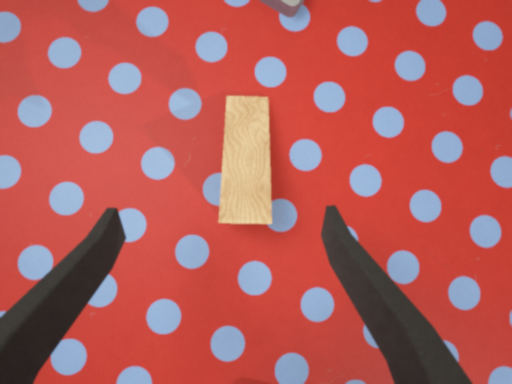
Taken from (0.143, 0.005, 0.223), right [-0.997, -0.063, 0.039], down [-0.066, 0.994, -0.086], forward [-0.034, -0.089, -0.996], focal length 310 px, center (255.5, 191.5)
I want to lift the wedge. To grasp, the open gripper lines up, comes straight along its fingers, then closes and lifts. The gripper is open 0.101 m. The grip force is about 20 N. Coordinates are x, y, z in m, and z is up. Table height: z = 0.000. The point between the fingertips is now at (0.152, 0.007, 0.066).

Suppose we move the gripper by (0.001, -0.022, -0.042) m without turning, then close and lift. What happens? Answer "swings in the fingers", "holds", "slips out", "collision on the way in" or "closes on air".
holds
